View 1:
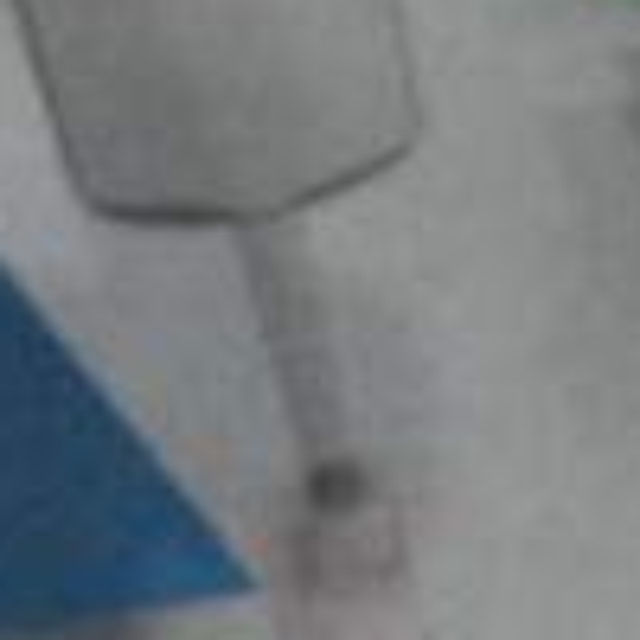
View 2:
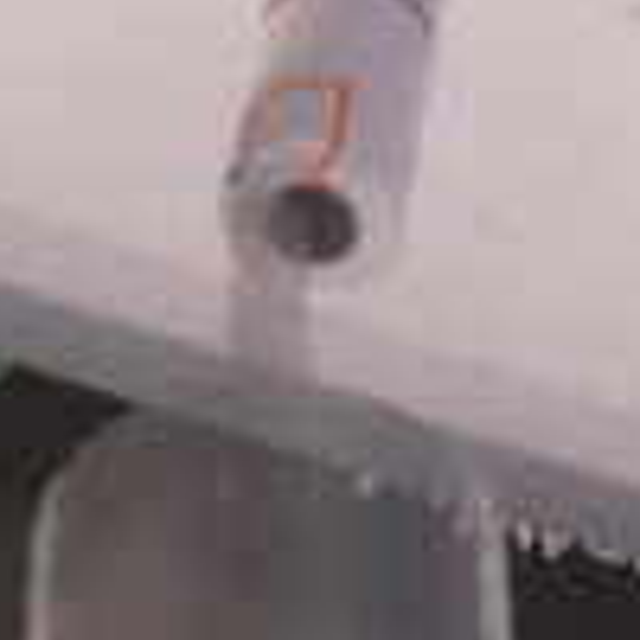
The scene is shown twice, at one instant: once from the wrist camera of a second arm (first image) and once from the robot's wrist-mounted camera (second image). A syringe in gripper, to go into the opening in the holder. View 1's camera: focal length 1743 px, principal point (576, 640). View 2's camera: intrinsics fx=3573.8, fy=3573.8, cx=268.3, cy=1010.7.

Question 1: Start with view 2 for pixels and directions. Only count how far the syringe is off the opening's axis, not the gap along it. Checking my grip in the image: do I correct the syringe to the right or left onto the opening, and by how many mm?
Right, 2 mm
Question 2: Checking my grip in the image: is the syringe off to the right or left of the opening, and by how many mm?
Left, 2 mm
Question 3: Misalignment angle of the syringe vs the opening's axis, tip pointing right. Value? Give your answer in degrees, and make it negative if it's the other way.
-7
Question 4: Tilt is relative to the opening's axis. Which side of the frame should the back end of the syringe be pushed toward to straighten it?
Left
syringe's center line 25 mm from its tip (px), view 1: (243, 127)
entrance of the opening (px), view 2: (310, 225)
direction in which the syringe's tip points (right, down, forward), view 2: [0.00, -0.75, 0.66]
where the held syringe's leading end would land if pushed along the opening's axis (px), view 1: (337, 503)
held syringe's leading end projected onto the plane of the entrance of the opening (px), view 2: (269, 218)
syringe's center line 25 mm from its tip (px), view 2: (268, 582)
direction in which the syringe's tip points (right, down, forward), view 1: [0.13, 0.78, 0.61]
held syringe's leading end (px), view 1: (336, 498)
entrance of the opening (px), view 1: (334, 484)
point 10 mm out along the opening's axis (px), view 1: (304, 360)
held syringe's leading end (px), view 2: (268, 223)
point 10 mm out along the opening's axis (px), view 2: (283, 359)
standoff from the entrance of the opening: 0 mm
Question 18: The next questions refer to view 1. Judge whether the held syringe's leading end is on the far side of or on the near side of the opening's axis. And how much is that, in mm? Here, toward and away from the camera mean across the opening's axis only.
near side, 2 mm
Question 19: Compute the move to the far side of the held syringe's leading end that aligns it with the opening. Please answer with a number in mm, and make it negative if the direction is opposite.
+2
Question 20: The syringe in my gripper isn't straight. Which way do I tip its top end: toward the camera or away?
Toward the camera.
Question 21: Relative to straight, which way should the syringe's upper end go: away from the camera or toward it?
Its upper end should go toward the camera.
